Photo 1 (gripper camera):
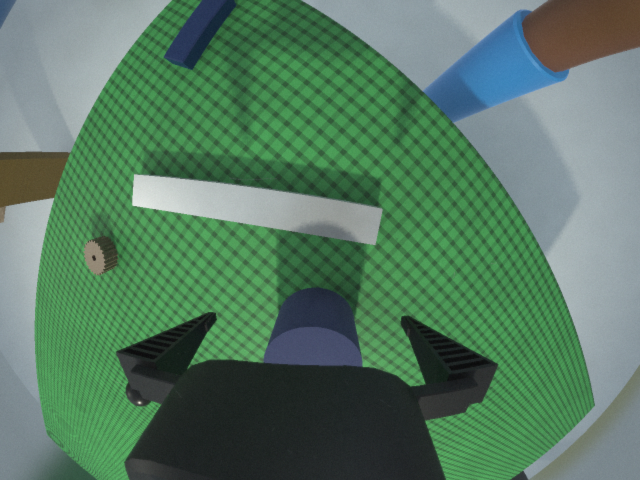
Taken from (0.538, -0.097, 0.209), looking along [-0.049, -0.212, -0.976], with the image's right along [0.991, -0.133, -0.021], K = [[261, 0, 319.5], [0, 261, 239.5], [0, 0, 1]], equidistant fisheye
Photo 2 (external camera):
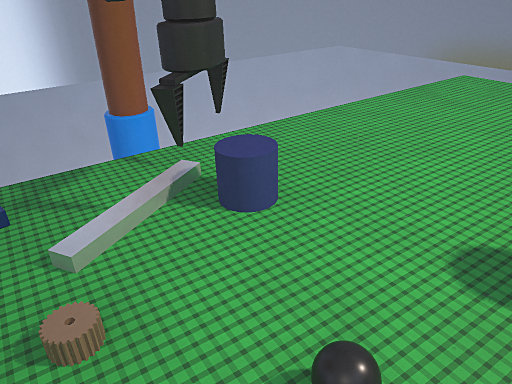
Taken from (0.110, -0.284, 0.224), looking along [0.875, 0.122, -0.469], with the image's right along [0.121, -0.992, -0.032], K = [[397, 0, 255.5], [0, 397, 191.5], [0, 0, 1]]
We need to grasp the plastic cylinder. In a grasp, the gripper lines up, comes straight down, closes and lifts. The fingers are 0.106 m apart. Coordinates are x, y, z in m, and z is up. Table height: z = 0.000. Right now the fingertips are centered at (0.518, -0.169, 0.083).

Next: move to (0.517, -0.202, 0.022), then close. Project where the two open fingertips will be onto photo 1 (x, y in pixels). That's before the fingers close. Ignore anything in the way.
(252, 315) and (380, 317)

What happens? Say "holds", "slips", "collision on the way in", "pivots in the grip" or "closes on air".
holds
